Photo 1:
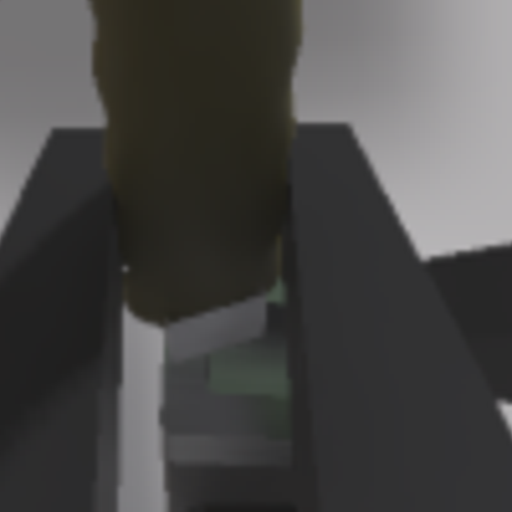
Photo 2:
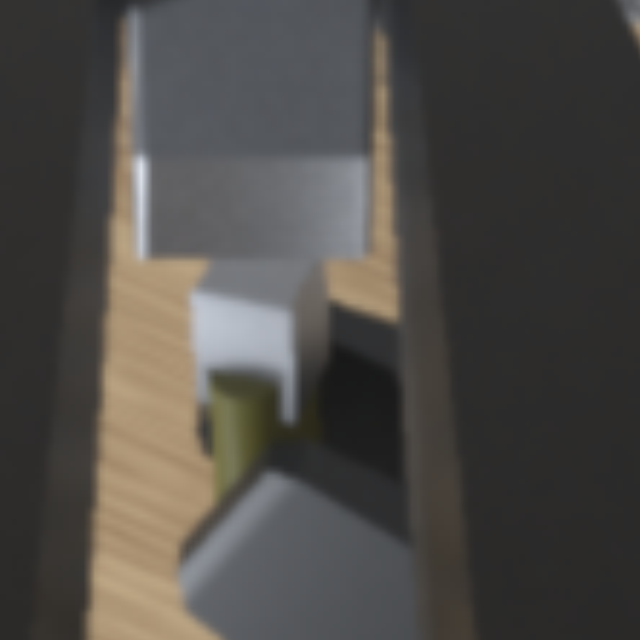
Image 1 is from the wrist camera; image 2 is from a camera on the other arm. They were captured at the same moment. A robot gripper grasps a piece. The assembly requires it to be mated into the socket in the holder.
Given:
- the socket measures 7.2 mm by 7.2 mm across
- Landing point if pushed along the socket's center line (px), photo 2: (259, 147)
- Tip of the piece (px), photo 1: (203, 307)

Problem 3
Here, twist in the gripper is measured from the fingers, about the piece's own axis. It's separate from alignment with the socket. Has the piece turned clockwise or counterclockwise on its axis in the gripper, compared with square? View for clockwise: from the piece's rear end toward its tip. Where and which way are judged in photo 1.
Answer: Counterclockwise
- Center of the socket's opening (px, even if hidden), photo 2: (253, 186)
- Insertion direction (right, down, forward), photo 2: [0.00, -0.88, -0.47]
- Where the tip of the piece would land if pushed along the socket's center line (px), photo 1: (204, 350)
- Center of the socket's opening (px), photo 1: (257, 348)
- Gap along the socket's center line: 9.3 mm
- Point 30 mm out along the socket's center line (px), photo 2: (253, 553)

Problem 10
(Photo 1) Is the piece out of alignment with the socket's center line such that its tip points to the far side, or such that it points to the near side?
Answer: Far side

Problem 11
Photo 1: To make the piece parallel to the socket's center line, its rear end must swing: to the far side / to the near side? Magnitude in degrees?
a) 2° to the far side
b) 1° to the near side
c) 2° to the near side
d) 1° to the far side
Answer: a
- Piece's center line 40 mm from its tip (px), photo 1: (198, 67)

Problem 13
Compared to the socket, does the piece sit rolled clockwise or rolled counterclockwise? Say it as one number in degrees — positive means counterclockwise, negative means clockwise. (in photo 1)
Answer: 21
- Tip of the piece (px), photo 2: (259, 267)

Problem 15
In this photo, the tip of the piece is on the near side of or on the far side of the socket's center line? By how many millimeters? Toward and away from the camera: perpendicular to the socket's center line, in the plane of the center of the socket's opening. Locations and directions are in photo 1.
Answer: Near side, 0.3 mm
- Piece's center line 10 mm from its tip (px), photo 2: (264, 388)
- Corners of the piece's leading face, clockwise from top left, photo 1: (143, 277), (234, 250), (264, 336), (172, 364)
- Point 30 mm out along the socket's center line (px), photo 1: (266, 185)

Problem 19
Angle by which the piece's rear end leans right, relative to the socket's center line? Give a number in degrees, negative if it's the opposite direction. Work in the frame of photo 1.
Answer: 0

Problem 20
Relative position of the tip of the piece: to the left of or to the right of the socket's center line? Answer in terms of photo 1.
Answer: Left

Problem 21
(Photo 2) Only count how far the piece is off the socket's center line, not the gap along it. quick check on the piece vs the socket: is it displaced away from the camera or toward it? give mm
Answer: away from the camera, 3.9 mm
